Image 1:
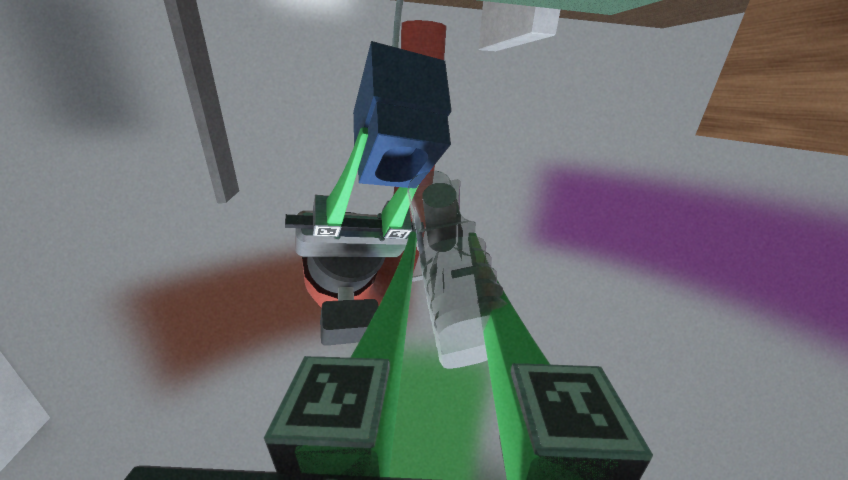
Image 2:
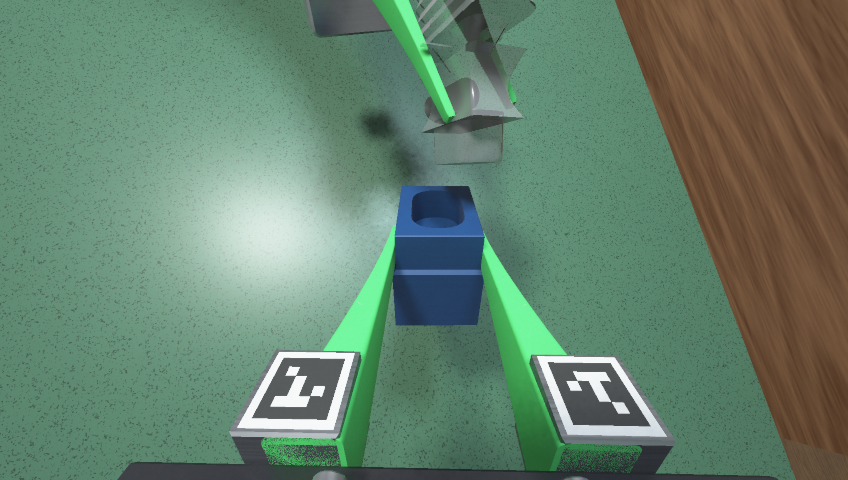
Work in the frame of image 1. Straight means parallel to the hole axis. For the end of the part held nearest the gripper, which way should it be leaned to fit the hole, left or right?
left
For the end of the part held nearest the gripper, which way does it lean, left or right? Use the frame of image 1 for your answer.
right
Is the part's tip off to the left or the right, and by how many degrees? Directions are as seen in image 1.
The left, 6°
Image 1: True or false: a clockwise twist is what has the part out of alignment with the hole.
False
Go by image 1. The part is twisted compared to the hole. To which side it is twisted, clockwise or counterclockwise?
Counterclockwise
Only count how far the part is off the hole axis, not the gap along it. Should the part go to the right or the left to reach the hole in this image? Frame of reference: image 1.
The left
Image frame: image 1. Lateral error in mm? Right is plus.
13 mm
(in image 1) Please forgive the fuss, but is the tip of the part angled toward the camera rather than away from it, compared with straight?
No
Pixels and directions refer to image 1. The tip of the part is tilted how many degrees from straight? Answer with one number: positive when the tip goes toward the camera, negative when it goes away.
-20°
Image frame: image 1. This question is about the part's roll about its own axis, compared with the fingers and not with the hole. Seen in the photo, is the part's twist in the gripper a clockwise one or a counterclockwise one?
It's a counterclockwise twist.
